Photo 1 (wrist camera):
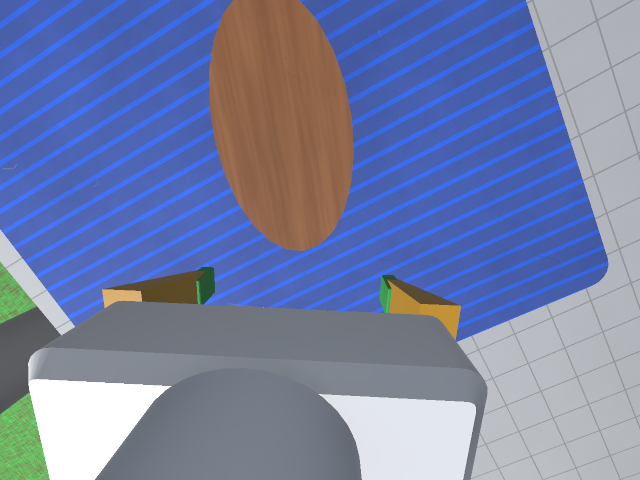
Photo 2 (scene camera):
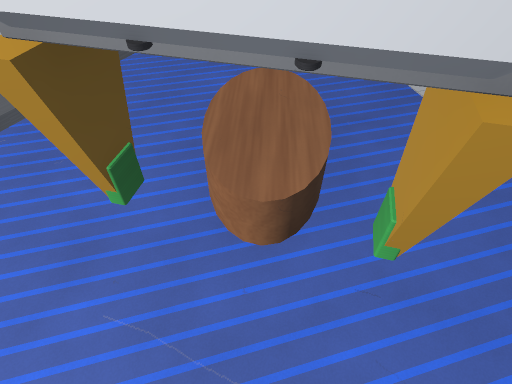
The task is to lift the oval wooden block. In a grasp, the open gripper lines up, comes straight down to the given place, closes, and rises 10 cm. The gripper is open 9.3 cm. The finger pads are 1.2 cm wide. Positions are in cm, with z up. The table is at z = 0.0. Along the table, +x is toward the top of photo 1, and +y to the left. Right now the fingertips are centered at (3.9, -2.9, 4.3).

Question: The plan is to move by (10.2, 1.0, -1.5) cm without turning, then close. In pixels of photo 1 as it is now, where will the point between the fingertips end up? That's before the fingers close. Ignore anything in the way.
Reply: (278, 92)

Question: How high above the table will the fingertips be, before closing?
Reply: 2.8 cm

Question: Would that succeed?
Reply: Yes.

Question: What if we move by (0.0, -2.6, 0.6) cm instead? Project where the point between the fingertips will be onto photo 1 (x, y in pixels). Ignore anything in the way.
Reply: (345, 288)
